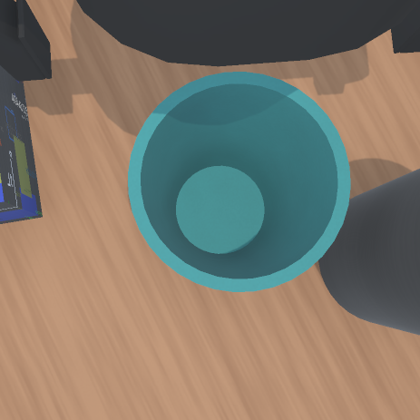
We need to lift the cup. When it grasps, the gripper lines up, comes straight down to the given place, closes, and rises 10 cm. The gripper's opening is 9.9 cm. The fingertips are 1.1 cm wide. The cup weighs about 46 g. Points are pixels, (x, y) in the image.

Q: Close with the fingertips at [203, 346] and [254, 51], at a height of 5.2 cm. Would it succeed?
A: Yes.
